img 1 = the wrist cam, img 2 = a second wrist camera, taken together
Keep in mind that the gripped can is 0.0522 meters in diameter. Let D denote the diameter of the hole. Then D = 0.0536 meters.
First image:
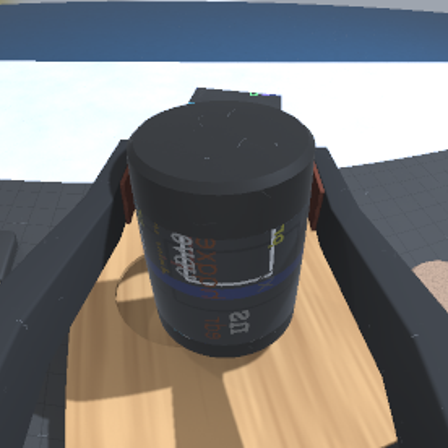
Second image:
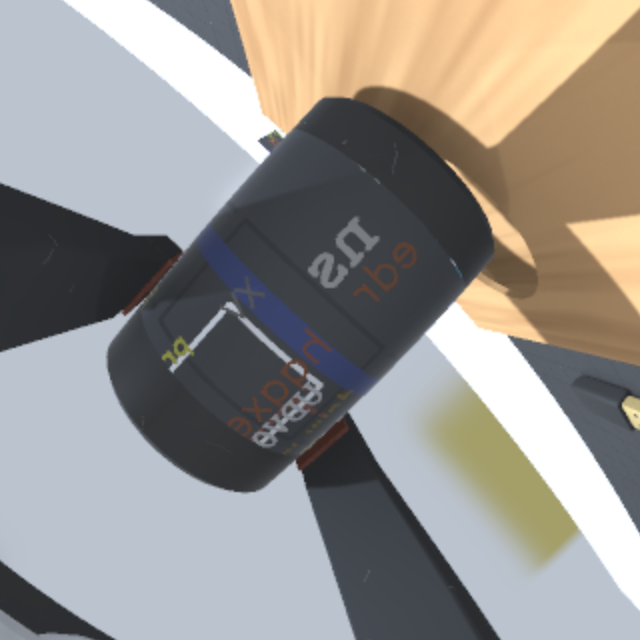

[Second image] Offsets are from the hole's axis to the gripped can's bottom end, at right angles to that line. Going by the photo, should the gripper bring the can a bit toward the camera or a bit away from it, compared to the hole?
A bit away from the camera, 12.8 mm.
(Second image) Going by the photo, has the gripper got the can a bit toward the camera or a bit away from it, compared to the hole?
A bit toward the camera, 12.8 mm.
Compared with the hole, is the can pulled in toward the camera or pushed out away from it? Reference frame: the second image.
Pulled in
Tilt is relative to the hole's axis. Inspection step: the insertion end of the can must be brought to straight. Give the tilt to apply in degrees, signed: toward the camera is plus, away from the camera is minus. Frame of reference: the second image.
-5°
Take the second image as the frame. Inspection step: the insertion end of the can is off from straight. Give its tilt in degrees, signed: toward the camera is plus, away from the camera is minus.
5°
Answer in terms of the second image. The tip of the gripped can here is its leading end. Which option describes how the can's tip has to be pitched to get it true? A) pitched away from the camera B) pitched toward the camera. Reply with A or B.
A
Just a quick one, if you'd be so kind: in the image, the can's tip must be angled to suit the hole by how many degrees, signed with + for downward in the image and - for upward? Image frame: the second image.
+2°
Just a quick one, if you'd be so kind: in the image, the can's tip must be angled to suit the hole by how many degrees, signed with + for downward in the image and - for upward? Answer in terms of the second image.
+2°
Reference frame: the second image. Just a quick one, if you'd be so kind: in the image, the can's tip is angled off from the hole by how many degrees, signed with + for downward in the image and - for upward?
-2°
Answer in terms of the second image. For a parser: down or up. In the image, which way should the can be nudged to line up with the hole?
down
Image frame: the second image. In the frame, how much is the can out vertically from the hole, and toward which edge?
15.7 mm, toward the top edge
